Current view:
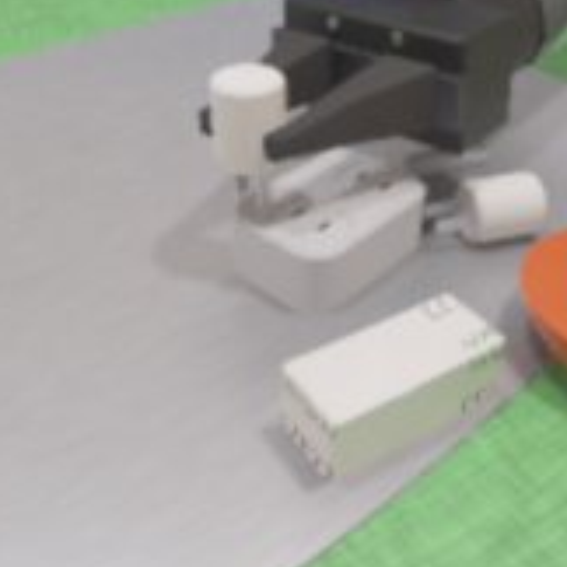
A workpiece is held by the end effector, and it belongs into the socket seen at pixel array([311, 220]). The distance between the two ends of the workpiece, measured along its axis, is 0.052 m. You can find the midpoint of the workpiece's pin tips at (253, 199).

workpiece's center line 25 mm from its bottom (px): (250, 141)
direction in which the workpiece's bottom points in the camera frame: [0.03, 0.92, 0.38]
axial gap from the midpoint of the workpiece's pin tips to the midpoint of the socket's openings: 4.4 mm
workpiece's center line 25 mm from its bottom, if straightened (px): (254, 143)
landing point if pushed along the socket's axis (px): (253, 208)
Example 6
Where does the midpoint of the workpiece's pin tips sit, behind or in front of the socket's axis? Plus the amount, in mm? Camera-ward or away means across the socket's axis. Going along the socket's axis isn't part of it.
Unclear from this view: probably between 1.0 mm in front and 10.0 mm behind. I'd look again from closer, or from another side.
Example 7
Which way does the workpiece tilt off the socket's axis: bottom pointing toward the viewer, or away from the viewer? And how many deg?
2° toward
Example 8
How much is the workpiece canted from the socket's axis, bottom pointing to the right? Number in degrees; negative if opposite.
3
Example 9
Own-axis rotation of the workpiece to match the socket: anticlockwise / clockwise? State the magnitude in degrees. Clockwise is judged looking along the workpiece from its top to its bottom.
Hard to tell from this view: probably between 8° clockwise and 32° anticlockwise. A closer look or another angle would help.
